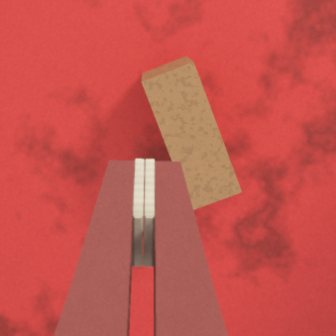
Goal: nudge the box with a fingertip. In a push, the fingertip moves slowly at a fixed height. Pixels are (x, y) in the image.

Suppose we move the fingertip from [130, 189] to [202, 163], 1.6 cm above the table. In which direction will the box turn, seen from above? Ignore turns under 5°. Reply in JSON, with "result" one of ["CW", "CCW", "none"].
{"result": "CCW"}
